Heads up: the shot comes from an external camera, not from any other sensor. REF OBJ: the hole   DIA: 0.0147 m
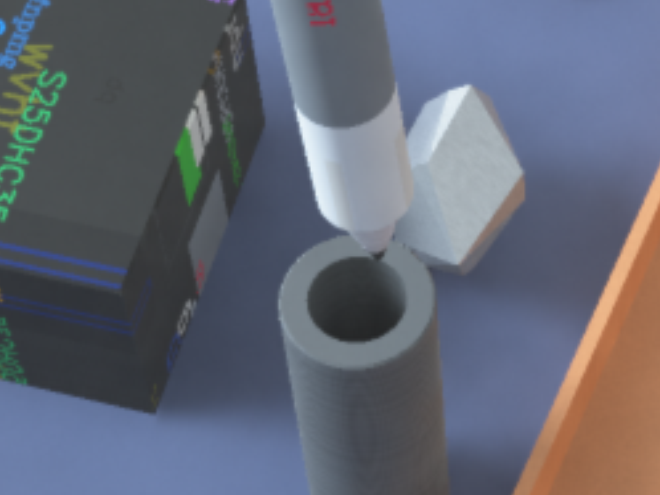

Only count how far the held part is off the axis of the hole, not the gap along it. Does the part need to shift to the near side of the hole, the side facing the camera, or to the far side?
far
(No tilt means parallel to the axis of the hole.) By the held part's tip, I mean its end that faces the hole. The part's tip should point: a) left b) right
a
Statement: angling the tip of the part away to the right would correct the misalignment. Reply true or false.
false
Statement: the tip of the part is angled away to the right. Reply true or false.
true
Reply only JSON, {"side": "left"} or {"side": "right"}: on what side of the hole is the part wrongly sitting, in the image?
{"side": "right"}
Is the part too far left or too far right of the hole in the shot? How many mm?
Right, 4 mm
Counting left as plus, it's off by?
-4 mm
